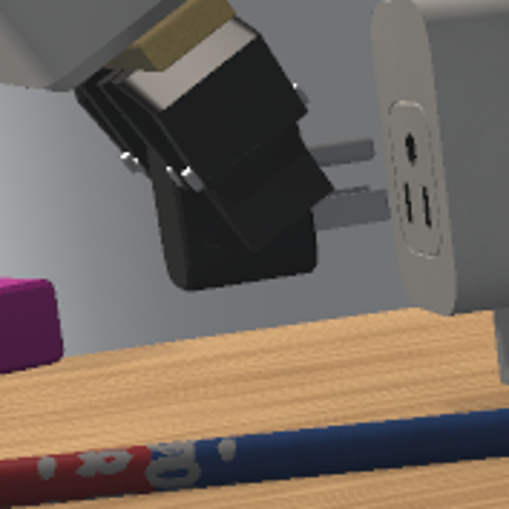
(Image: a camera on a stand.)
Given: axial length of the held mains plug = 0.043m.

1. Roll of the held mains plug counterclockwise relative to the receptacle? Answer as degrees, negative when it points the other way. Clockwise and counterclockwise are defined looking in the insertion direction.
0

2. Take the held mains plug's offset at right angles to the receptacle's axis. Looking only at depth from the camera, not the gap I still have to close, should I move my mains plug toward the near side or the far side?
Toward the near side.
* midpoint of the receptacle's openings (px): (414, 179)
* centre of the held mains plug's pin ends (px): (375, 176)
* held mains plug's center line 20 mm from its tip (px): (279, 191)
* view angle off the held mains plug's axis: 75°
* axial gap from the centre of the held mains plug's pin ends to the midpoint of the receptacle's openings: 3.8 mm
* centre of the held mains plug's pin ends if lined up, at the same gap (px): (395, 181)
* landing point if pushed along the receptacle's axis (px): (394, 174)
